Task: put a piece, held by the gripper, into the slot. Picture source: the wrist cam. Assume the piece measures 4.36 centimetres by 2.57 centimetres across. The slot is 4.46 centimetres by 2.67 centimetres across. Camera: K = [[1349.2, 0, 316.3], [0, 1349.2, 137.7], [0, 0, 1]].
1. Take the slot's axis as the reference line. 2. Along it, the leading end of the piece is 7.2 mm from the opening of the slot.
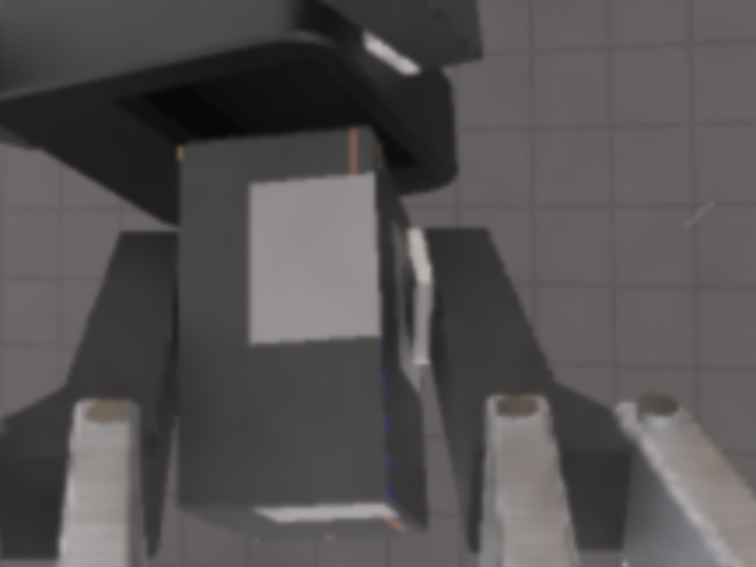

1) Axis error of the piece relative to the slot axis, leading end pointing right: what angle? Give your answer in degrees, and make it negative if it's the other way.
-1

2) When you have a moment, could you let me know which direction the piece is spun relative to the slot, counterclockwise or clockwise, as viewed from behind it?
Clockwise

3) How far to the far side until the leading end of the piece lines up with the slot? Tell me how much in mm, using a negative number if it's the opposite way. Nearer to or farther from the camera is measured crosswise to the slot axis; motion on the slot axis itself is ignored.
0

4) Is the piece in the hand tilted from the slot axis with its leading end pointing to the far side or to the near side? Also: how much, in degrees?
near side, 1°

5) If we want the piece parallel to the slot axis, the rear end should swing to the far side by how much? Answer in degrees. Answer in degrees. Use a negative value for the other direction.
-1

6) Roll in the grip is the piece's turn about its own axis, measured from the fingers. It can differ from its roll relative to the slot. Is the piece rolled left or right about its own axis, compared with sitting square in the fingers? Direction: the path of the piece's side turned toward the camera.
left
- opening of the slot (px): (285, 142)
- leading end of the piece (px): (307, 186)
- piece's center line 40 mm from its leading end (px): (313, 465)
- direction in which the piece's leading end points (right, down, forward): [-0.03, -0.93, 0.37]
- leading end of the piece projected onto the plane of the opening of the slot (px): (306, 141)
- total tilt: 1°
